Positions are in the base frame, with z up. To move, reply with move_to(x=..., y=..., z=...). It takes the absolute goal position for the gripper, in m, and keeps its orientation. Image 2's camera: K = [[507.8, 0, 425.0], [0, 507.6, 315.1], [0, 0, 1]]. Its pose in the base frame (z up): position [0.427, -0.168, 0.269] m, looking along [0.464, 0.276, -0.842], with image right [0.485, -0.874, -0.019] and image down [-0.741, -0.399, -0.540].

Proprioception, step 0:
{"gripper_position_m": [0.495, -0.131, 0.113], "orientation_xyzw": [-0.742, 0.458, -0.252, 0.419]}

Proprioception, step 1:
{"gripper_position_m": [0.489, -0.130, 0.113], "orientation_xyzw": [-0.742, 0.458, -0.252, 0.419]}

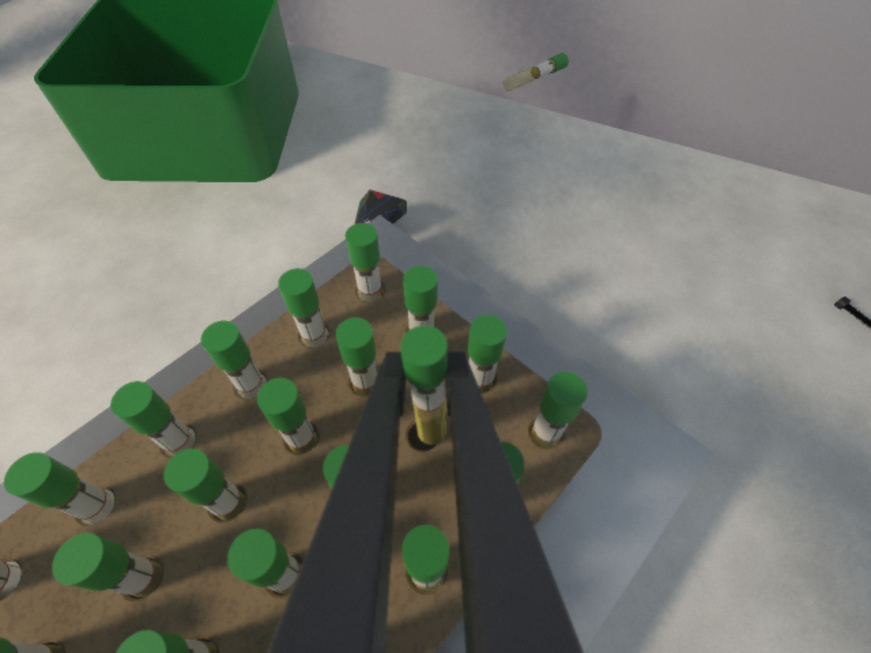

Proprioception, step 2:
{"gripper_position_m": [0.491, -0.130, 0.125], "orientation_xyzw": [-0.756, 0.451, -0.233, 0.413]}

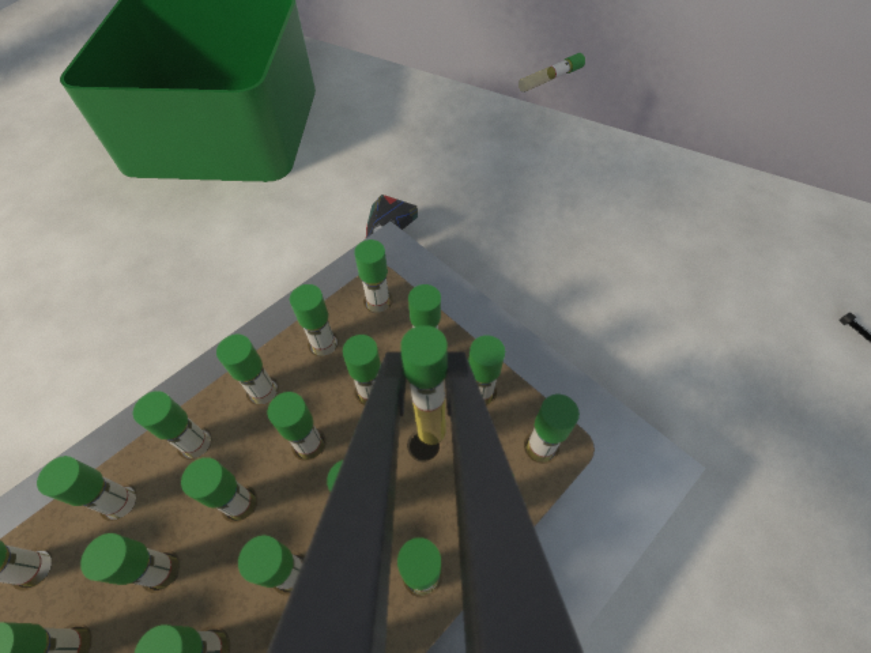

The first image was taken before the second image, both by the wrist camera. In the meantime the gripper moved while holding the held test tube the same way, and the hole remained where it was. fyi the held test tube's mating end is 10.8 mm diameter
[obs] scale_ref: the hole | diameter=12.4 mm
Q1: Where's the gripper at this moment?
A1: [0.491, -0.130, 0.125]
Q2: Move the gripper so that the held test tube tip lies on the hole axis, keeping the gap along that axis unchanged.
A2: move_to(x=0.489, y=-0.128, z=0.125)
